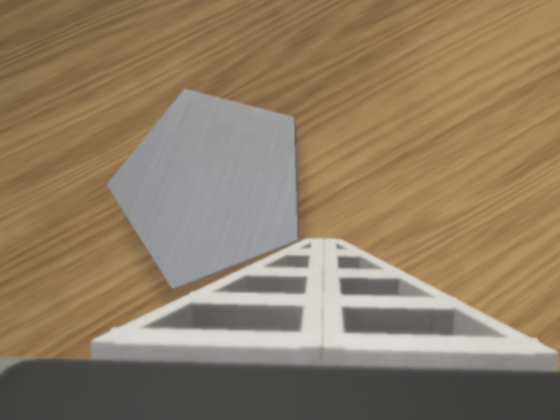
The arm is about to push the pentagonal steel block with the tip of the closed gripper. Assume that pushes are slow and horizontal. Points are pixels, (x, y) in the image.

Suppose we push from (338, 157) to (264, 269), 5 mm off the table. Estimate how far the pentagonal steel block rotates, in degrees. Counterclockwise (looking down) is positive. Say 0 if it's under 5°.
-27

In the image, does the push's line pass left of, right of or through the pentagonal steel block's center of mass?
Right of it

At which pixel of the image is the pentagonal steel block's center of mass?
(215, 182)

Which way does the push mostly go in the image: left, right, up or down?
down
